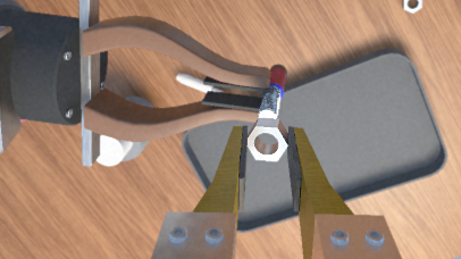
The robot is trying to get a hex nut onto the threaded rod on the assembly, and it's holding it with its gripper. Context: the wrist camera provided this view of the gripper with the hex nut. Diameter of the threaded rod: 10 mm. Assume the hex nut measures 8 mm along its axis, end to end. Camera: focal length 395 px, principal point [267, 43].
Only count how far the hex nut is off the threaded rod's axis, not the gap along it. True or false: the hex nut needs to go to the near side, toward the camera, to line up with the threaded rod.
False

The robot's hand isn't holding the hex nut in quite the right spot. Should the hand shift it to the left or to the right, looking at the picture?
It should shift it to the left.

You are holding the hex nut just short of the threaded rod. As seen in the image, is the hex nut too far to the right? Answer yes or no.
Yes
